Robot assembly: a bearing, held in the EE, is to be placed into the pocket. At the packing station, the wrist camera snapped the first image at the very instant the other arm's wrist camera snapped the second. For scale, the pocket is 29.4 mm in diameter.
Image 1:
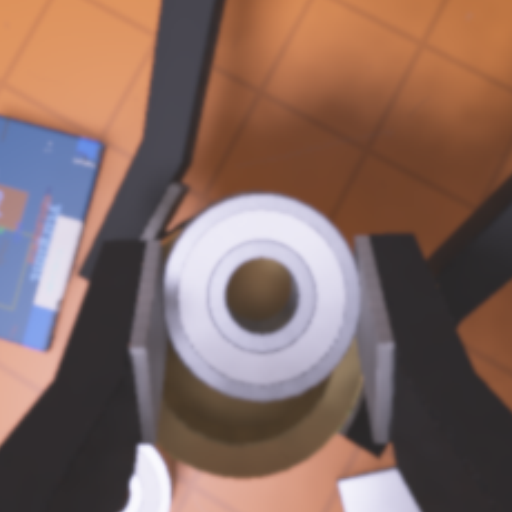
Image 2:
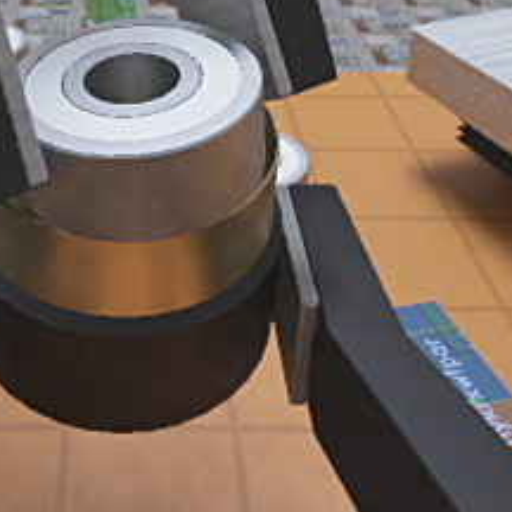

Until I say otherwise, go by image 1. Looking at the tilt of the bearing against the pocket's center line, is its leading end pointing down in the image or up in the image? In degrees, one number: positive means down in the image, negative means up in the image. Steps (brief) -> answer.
Leading end at (256, 284)
10 mm back along its center line: (261, 295)
If it were straight, that would be at (256, 289)
The difference has a component of 5.5 px down in the image
At about 7.28 px/mm, that's 5.5 / 7.28 = 0.8 mm
Its rear end leans asin(0.8 / 10) = 5° that way, so its leading end points up in the image
Answer: -5

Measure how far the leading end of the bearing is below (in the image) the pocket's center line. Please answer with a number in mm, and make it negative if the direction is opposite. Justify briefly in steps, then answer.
Leading end at (256, 284), pocket at (240, 342)
Gap along the axis ≈ 2.4 mm
Pushed straight in, it lands at (256, 283)
Its miss has a component of 59.1 px up in the image
Scale that way ≈ 6.68 px/mm
Offset = 59.1 / 6.68 = 8.8 mm
Answer: -8.8

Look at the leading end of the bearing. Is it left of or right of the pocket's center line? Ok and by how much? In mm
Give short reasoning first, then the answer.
Leading end at (256, 284), pocket at (240, 342)
Gap along the axis ≈ 2.4 mm
Pushed straight in, it lands at (256, 283)
Its miss has a component of 17.2 px right
Scale that way ≈ 6.34 px/mm
Offset = 17.2 / 6.34 = 2.7 mm
Answer: right, 2.7 mm

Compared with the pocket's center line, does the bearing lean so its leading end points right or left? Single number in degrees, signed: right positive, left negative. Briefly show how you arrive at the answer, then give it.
Leading end at (256, 284)
10 mm back along its center line: (261, 295)
If it were straight, that would be at (256, 289)
The difference has a component of 4.7 px right
At about 6.96 px/mm, that's 4.7 / 6.96 = 0.7 mm
Its rear end leans asin(0.7 / 10) = 4° that way, so its leading end points left
Answer: -4
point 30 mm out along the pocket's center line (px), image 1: (235, 378)
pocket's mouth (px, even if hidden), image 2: (122, 125)
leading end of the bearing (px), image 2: (139, 155)
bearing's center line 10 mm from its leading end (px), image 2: (132, 81)
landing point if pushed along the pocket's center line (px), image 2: (138, 172)
